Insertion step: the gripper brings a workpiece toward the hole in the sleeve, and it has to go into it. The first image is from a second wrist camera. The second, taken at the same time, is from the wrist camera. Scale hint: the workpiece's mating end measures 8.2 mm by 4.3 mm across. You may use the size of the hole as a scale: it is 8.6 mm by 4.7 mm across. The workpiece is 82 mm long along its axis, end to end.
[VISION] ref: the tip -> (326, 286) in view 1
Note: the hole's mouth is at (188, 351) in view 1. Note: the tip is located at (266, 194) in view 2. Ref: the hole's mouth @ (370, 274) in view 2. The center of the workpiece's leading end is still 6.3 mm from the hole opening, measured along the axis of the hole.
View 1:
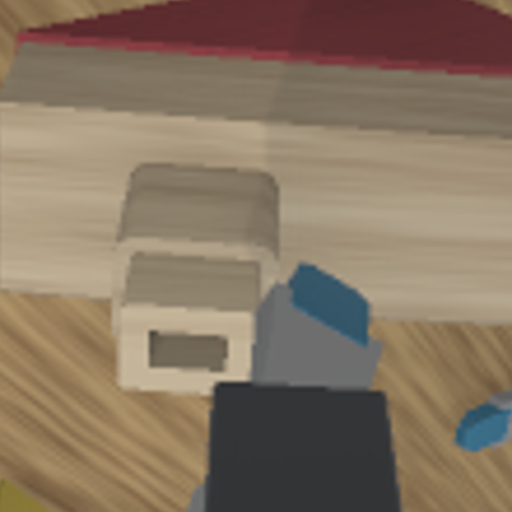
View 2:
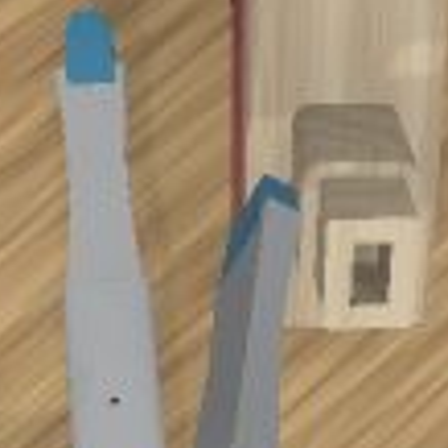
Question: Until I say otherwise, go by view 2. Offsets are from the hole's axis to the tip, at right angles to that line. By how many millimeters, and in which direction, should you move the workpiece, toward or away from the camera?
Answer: 16.2 mm away from the camera

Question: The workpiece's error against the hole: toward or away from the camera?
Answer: Toward

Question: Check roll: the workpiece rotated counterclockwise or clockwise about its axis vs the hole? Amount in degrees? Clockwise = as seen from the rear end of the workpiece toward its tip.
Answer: clockwise, 26°

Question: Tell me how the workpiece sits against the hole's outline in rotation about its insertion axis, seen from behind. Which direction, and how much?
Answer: Clockwise, 26 degrees

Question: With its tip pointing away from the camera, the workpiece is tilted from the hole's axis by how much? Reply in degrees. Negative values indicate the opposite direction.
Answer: -5

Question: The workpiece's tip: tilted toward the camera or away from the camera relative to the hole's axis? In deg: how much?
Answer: toward, 5°

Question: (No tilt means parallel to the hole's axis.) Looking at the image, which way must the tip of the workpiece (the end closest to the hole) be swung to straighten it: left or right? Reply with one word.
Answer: left

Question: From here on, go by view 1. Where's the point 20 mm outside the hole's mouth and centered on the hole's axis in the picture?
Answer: (177, 461)

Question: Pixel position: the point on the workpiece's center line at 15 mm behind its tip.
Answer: (315, 349)

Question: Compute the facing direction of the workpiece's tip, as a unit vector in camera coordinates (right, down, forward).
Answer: [0.10, -0.21, 0.97]

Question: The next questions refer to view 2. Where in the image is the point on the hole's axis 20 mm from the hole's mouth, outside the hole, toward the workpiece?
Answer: (392, 366)

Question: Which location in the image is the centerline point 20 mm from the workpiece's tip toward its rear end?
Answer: (251, 302)

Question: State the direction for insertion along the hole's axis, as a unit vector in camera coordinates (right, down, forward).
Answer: [0.00, -0.33, 0.94]

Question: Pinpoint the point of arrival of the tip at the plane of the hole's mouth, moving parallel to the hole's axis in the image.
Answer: (263, 170)

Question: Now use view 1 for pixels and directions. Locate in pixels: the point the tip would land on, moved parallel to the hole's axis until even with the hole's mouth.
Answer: (325, 256)
